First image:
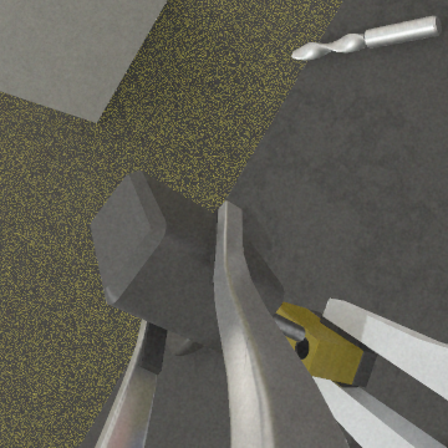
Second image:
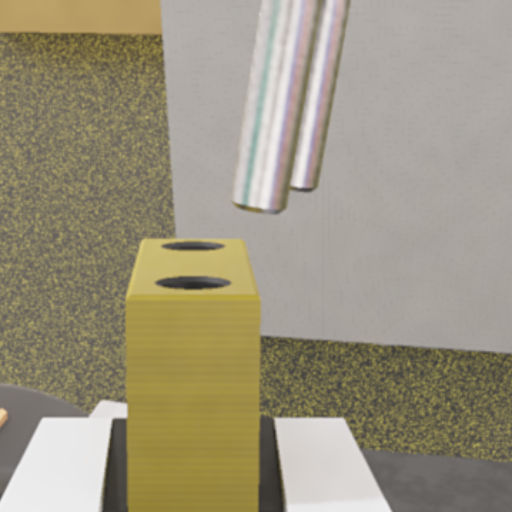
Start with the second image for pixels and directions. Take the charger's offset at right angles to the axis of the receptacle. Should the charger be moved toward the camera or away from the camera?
away from the camera
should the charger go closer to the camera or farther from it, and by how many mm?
farther from the camera, 4 mm
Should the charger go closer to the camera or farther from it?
Farther
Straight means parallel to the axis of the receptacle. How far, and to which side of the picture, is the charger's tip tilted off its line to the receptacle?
8.6° to the left
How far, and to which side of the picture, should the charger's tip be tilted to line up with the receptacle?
8.6° to the right
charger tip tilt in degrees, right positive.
-8.6
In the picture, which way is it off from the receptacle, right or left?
right
